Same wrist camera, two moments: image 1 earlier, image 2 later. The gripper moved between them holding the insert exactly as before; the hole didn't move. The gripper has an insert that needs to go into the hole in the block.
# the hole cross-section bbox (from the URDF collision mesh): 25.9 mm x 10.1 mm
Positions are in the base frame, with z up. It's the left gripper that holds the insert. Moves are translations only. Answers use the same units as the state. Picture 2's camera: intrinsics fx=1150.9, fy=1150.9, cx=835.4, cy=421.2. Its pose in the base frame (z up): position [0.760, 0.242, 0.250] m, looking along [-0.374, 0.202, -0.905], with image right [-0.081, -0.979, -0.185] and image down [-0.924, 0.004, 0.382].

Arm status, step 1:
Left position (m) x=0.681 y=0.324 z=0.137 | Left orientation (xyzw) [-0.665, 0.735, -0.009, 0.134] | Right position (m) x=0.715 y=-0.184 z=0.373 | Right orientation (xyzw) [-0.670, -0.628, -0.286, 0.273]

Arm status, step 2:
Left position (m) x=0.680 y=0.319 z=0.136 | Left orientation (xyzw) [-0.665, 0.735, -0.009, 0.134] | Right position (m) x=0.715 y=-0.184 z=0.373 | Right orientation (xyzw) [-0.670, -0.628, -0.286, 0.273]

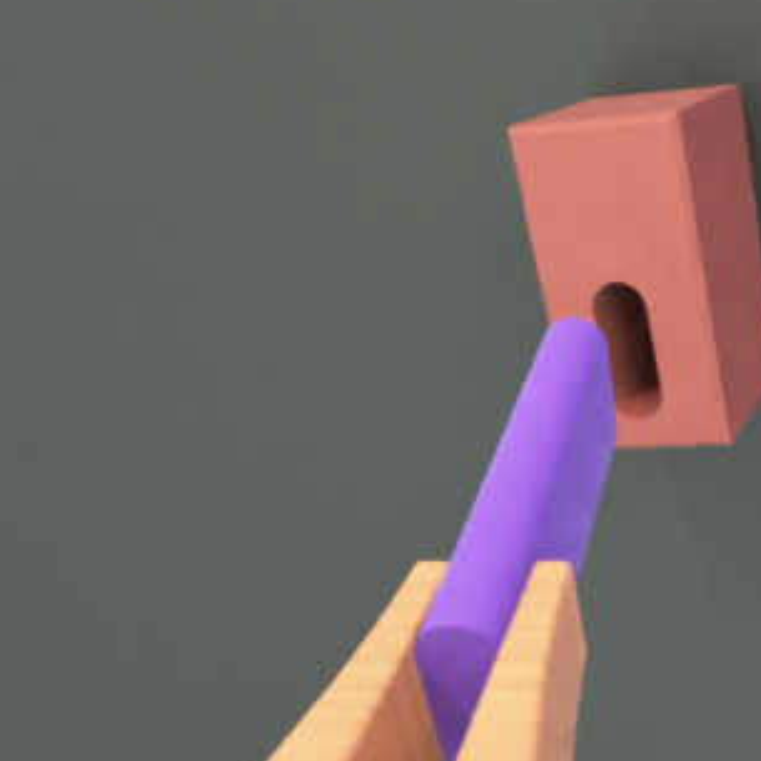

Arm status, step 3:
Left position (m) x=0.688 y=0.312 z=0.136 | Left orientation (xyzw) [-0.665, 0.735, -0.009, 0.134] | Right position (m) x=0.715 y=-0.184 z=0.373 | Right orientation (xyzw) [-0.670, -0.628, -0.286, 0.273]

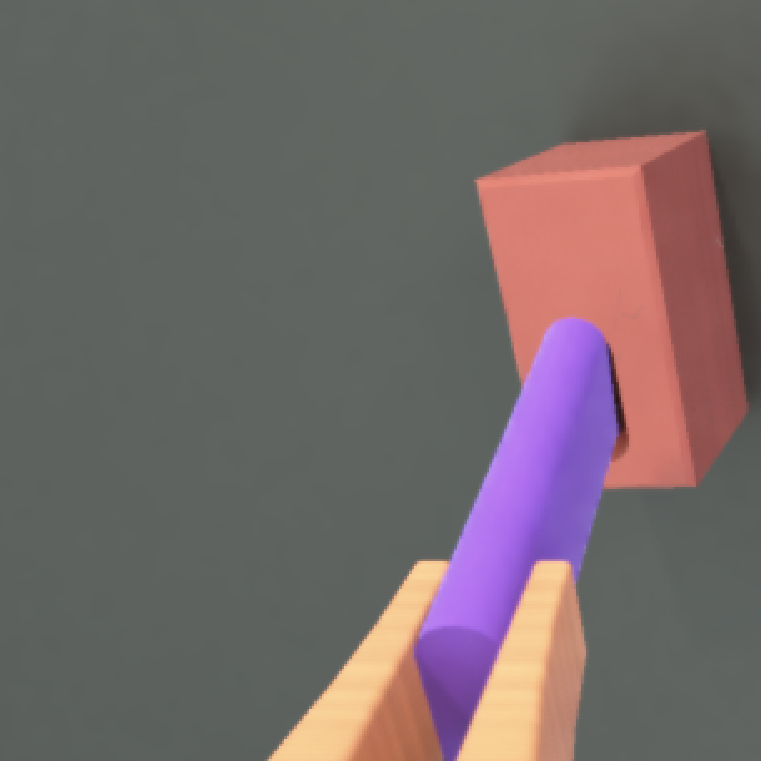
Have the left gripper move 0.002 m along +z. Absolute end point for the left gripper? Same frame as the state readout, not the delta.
x=0.688 y=0.312 z=0.138
